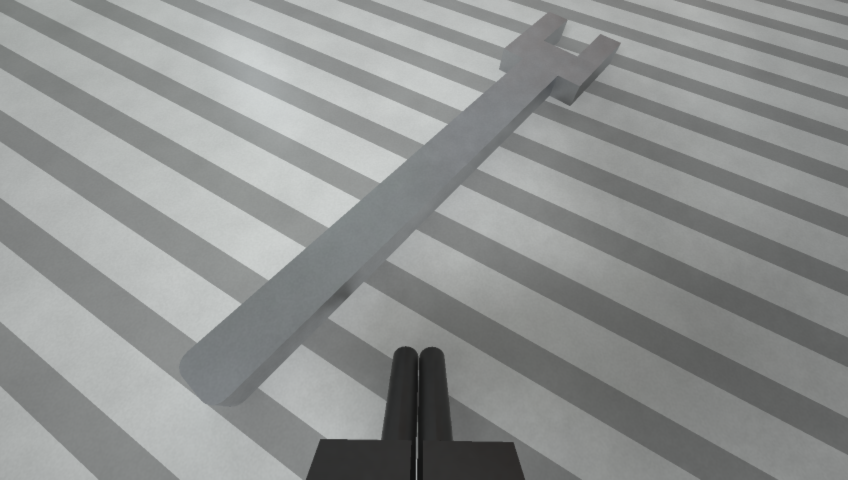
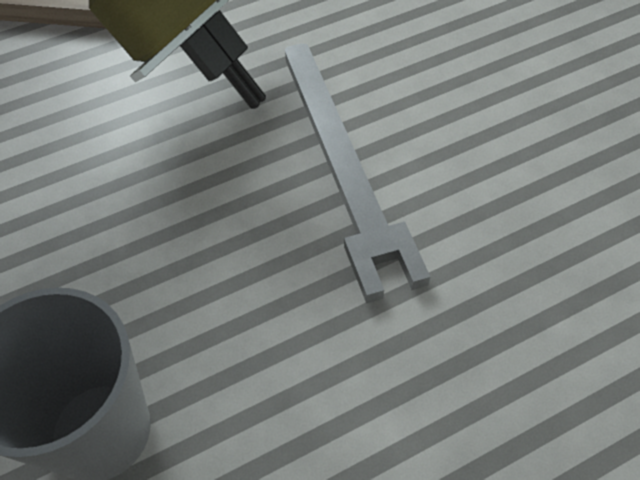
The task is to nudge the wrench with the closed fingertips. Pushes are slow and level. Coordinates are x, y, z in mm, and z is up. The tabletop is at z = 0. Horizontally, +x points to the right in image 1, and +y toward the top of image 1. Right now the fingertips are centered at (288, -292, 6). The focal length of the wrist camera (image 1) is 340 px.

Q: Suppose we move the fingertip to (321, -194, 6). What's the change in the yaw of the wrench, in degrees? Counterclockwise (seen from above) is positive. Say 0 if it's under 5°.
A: 0
